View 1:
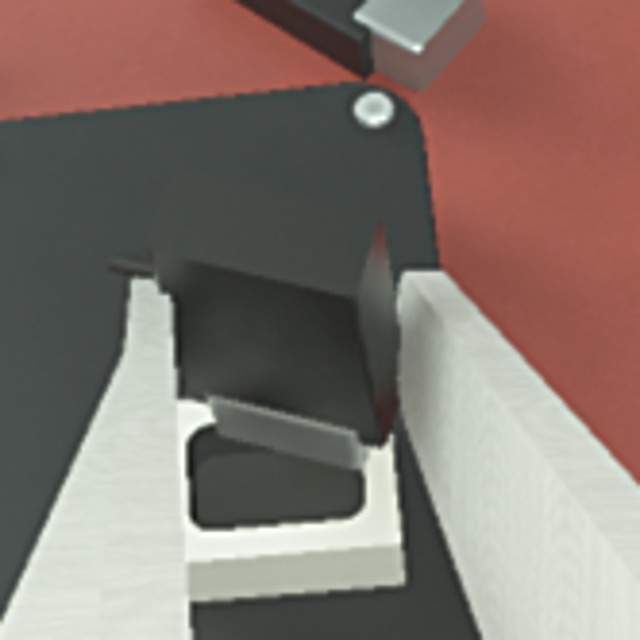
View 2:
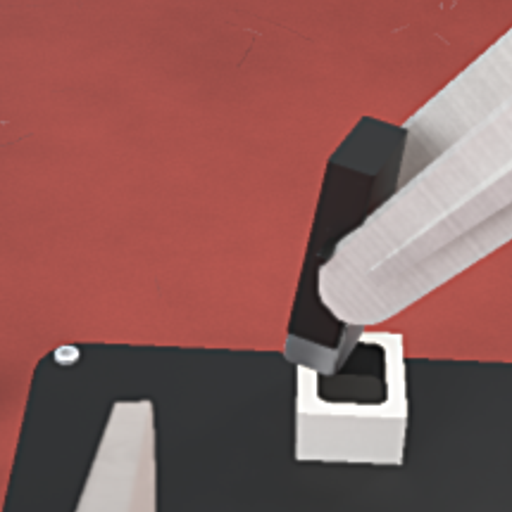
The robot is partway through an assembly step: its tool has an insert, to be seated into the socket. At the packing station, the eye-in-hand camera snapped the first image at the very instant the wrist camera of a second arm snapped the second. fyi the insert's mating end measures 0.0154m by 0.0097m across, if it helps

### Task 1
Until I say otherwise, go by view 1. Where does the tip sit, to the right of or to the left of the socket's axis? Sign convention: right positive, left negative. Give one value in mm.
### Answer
3.9

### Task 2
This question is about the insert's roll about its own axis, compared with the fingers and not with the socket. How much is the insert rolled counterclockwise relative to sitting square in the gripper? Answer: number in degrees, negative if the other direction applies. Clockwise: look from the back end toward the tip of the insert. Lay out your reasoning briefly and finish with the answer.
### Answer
Across its tip, its midline runs from (231, 392) to (374, 428)
Square in the fingers, that would run from (228, 415) to (376, 404)
So it's rolled about 19° clockwise
Answer: -19

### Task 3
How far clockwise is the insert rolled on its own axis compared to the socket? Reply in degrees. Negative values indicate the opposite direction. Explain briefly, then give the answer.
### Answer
Across its tip, its midline runs from (231, 392) to (374, 428)
Matched to the socket, that would run from (228, 417) to (376, 403)
So it's rolled about 20° clockwise
Answer: 20

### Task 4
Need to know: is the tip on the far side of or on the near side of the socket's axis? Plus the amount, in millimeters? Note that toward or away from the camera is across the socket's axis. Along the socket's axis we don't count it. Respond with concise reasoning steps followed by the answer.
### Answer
View 1: tip at (302, 410), socket at (274, 471)
View 2: tip at (323, 346), socket at (351, 372)
Let g be the gap along the axis, d the offset away from view 1's camera, and s the offset to the right in view 1
s ≈ 3.9 mm
In view 1 it looks 5.2 mm out along the axis: 0.45 g + 0.89 d - 0.02 s = 5.2
In view 2 it looks 3.9 mm out along the axis: 0.8 g - 0.12 d + 0.59 s = 3.9
Solving: g = 2.7 mm, d = 4.6 mm
Answer: far side, 4.6 mm

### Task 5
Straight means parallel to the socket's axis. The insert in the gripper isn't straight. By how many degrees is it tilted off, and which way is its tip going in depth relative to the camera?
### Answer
7°, tip away from the camera

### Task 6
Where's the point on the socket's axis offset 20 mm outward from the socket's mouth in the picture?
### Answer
(251, 371)

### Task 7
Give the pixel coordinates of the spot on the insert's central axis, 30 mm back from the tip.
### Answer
(273, 279)

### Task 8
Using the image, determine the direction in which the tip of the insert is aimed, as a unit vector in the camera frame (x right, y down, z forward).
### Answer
[0.13, 0.42, 0.90]

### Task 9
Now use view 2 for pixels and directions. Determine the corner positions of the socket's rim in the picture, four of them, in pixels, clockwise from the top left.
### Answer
(316, 339), (385, 342), (388, 406), (316, 402)

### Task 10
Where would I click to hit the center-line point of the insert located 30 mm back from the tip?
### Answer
(357, 194)

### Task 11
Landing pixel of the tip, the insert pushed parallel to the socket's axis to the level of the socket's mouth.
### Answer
(322, 359)

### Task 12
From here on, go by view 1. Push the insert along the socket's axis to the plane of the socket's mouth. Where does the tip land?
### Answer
(304, 423)
